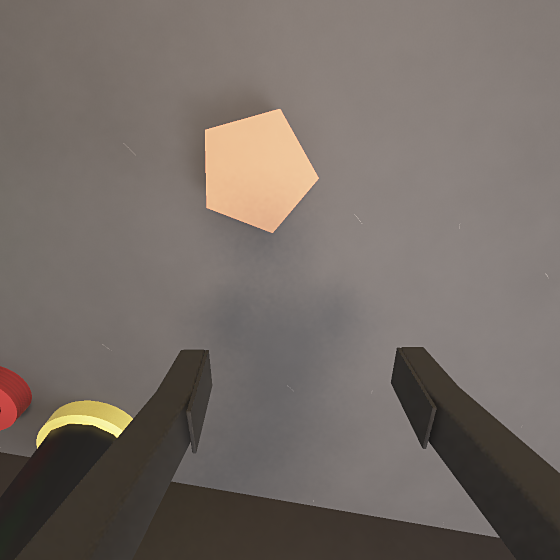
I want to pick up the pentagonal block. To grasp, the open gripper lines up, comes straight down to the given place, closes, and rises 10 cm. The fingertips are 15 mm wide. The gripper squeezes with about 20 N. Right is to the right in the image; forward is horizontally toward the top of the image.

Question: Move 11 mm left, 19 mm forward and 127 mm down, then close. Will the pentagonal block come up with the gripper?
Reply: No

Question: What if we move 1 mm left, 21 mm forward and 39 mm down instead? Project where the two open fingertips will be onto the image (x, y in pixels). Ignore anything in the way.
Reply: (220, 267) and (367, 266)

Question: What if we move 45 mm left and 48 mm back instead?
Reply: (106, 467) and (264, 464)

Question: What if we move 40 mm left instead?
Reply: (91, 369) and (276, 367)

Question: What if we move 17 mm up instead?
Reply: (202, 407) and (415, 403)
